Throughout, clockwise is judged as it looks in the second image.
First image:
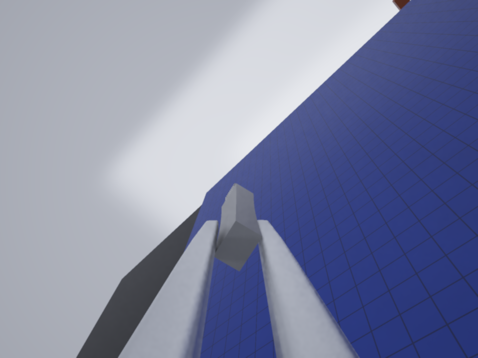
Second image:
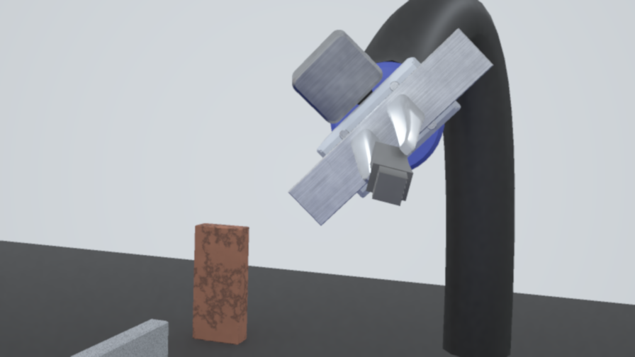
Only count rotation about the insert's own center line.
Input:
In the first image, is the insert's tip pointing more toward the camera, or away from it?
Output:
Away

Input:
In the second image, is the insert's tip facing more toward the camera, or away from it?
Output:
Toward

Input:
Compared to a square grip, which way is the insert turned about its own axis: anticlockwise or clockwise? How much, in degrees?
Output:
Anticlockwise, 31.9 degrees
